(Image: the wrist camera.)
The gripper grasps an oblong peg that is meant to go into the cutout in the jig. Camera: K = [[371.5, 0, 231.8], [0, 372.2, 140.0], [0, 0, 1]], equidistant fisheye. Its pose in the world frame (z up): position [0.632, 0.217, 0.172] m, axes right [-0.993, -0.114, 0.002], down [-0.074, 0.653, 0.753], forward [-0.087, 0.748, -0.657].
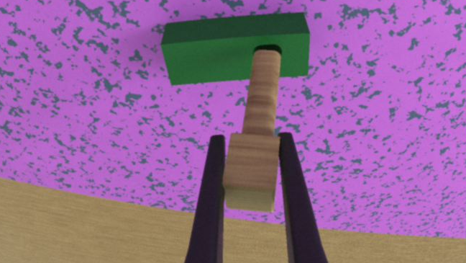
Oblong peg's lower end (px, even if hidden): [267, 55]
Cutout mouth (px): [267, 52]
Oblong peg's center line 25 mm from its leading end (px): [262, 93]
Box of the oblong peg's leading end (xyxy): [255, 50, 279, 60]
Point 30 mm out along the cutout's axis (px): [272, 92]
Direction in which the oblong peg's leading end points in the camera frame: [0.14, -0.81, 0.56]
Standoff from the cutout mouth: 6.9 mm
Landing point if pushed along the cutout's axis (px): [266, 47]
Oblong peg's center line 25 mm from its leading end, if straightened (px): [271, 89]
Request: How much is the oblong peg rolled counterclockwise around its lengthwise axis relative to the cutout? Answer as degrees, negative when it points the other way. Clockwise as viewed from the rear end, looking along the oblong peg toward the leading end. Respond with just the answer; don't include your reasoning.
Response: -2
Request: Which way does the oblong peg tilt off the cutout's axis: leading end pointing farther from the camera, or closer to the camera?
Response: Closer
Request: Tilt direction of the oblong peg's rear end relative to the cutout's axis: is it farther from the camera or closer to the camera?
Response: Farther
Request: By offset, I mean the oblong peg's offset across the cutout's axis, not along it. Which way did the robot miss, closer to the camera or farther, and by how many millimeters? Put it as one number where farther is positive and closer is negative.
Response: -3.3 mm
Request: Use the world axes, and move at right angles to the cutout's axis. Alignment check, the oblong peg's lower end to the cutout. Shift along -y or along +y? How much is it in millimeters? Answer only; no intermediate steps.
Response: 3.1 mm +y
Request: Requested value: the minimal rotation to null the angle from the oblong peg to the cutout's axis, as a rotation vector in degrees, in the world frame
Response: [7, -7, 0]
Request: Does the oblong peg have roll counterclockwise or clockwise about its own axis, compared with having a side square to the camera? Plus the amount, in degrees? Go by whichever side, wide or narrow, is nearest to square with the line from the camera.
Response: 5° counterclockwise
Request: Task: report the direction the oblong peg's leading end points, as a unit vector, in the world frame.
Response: [-0.13, -0.13, -0.98]
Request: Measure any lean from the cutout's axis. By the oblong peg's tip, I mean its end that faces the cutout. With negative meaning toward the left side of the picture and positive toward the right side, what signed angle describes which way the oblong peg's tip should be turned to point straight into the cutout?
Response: -9°
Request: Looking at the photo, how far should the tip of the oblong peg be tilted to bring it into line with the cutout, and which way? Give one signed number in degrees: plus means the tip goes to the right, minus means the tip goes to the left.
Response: -9°
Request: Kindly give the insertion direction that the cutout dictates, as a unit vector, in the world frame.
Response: [0.00, 0.00, -1.00]
